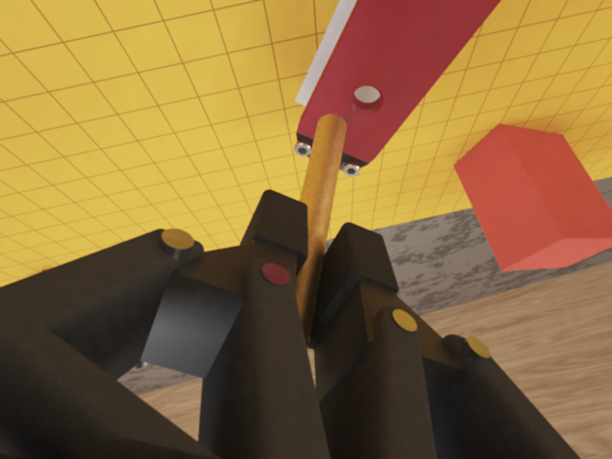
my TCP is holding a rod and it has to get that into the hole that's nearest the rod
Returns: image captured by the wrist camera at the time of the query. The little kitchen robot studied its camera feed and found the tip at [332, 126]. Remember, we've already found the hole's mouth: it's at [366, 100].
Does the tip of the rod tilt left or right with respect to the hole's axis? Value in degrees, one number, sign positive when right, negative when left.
0
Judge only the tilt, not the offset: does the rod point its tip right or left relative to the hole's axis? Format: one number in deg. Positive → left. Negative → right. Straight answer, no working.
0
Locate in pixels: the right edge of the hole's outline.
[380, 102]
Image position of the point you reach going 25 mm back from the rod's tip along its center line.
[319, 186]
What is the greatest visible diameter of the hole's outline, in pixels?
28
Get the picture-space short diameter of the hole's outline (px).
24
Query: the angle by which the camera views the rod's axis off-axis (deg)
40
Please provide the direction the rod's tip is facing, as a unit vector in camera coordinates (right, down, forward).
[0.18, -0.81, 0.56]
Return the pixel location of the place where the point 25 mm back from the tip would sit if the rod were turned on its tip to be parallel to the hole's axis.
[319, 185]
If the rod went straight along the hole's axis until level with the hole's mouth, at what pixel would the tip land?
[338, 96]
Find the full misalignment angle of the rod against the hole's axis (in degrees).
1
